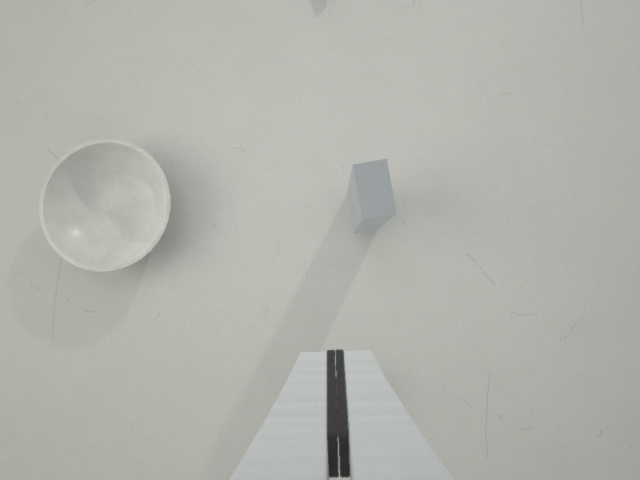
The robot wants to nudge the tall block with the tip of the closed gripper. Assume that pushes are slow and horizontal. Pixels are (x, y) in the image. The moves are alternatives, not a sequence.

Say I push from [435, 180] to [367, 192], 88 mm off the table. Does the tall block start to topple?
Yes

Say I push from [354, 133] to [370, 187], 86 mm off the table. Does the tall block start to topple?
Yes.
